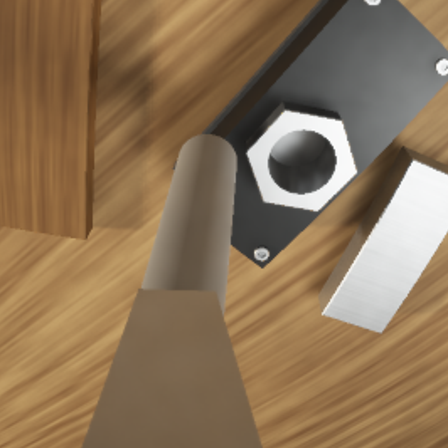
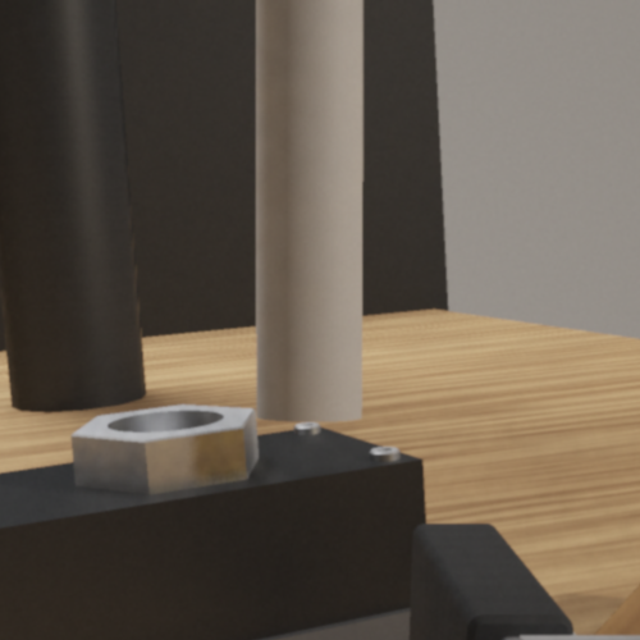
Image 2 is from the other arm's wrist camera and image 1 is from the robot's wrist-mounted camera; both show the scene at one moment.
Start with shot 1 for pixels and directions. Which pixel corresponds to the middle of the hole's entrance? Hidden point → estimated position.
(302, 162)

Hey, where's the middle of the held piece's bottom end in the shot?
(207, 160)

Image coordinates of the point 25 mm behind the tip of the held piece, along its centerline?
(200, 198)

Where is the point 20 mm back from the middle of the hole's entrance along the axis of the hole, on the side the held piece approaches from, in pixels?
(308, 185)

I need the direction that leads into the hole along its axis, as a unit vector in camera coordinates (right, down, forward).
[0.10, -0.29, 0.95]

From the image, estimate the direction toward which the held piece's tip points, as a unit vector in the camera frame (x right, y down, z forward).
[0.12, -0.40, 0.91]

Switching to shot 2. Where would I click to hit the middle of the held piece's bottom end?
(308, 417)

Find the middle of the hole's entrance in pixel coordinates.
(165, 420)

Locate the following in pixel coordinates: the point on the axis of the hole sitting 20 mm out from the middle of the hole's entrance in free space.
(157, 323)

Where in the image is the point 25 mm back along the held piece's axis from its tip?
(309, 285)

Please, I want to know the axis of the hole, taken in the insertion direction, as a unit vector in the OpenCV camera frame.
[0.08, 0.99, 0.13]

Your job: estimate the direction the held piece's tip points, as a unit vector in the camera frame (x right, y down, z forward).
[0.00, 1.00, 0.04]

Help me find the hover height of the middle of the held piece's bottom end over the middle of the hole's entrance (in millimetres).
1.5 mm

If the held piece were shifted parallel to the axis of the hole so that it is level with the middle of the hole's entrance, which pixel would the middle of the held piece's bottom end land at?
(309, 425)

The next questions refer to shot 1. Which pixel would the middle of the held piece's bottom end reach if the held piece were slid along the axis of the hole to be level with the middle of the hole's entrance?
(207, 159)

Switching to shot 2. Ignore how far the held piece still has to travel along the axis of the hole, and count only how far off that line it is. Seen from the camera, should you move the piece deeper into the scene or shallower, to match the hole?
Deeper

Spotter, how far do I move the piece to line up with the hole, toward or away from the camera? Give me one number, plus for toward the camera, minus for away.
-16.2 mm

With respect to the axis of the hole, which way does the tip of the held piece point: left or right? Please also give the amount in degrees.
left, 4°

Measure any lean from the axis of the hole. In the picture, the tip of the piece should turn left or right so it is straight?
right

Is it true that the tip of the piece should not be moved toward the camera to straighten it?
Yes

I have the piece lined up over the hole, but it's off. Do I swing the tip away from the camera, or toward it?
Away from the camera.

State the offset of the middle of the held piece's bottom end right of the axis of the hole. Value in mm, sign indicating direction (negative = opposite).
28.2

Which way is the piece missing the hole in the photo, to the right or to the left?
It's missing it to the right.

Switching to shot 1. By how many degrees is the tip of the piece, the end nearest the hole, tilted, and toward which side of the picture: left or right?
2° to the right

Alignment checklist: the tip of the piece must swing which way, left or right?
left
